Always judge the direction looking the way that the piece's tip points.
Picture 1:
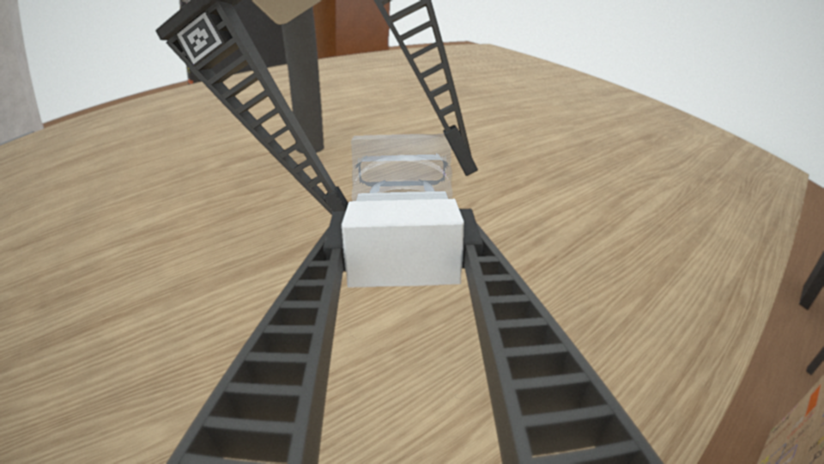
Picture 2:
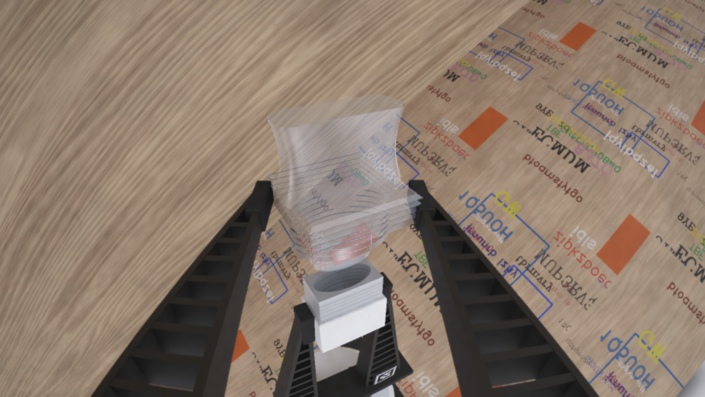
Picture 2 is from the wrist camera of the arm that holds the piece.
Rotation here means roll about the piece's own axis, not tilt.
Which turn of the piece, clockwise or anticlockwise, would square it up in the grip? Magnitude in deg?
clockwise, 27°

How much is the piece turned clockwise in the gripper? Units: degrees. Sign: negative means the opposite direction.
-27
